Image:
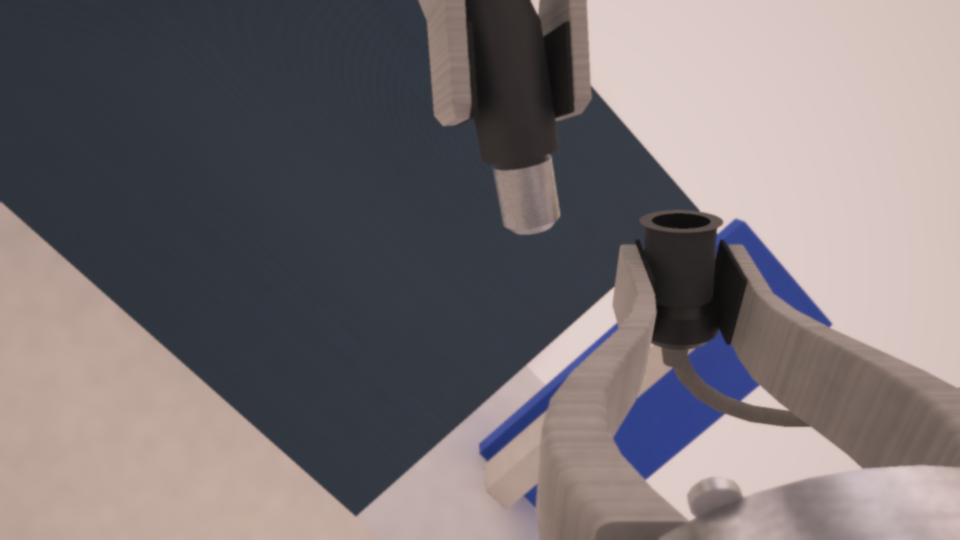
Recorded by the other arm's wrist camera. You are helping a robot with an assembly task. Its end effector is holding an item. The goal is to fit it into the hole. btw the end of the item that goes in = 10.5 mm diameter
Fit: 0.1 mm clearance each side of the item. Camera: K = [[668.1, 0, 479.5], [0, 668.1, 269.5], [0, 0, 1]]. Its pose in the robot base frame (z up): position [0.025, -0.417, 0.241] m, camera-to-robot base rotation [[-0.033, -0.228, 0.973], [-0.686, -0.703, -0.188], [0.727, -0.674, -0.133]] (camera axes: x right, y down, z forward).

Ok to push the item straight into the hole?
Not yet. Tilt the item's back end 7° right and 3° away from the camera, pivoting on its tip. Move the item 27 mm right and 9 mm away from the camera. Then slide it straight in.
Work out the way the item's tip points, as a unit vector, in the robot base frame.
[0.14, -0.84, -0.53]
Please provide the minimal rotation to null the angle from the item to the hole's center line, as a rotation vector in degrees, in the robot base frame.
[8, 2, -1]
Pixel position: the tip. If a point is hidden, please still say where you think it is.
(532, 227)
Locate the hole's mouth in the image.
(680, 220)
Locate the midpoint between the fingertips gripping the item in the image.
(510, 119)
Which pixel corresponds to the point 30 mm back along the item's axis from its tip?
(504, 59)
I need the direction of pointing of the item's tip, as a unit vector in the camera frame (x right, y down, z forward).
[0.19, 0.91, 0.36]
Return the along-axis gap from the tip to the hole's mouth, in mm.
2 mm
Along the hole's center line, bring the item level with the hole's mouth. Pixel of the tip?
(533, 235)
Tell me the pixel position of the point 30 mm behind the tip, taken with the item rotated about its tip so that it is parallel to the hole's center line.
(527, 56)
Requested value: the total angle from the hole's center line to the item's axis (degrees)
8°
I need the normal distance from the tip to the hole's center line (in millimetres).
28 mm
